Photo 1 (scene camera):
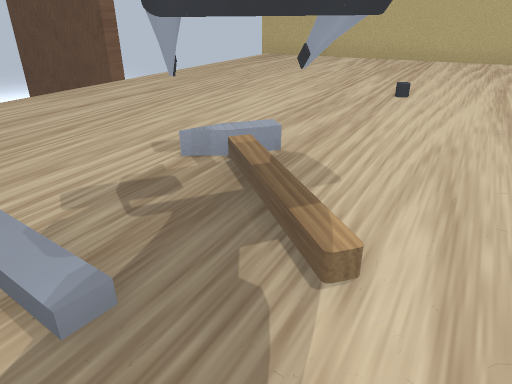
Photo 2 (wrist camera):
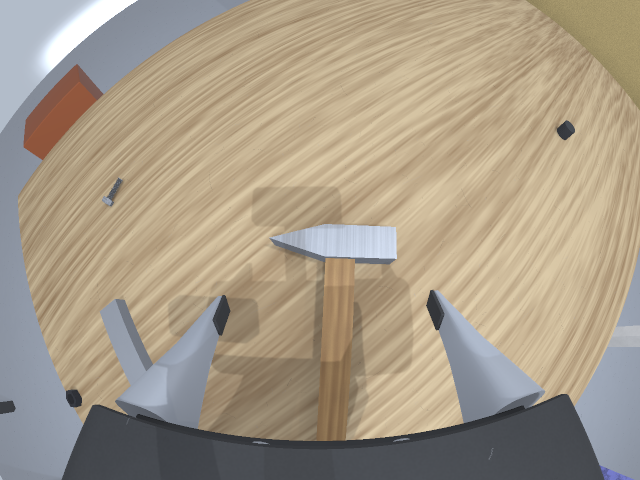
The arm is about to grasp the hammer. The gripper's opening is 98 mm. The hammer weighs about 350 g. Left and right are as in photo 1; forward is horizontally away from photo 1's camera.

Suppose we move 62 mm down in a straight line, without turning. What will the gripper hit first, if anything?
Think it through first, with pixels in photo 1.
Path of the gripper's tip: (239, 66) to (241, 146)
Height above the table: 81 mm to 18 mm
Nothing is in the way.
Answer: Nothing
